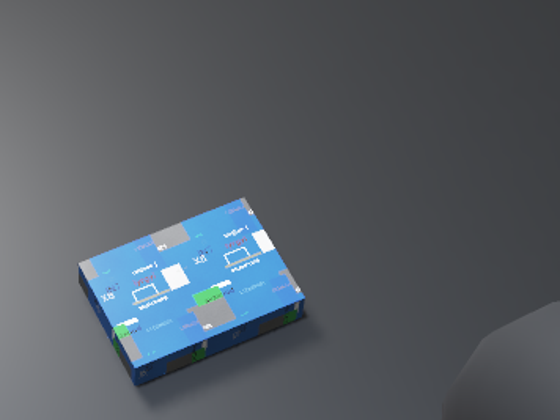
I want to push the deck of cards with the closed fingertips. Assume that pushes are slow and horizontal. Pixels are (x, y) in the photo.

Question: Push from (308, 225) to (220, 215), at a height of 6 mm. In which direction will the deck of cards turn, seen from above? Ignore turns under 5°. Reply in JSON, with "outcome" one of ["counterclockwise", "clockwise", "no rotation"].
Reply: {"outcome": "counterclockwise"}
